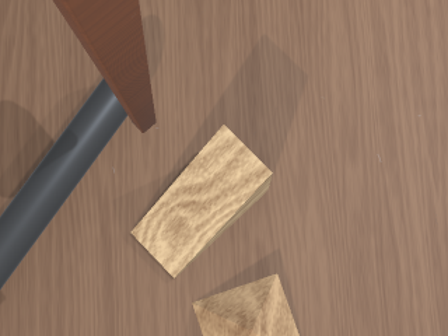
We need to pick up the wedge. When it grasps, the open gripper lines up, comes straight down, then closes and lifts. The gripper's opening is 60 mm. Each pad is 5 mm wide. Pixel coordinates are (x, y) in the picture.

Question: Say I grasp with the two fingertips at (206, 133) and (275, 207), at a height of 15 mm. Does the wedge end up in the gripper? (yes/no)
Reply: yes
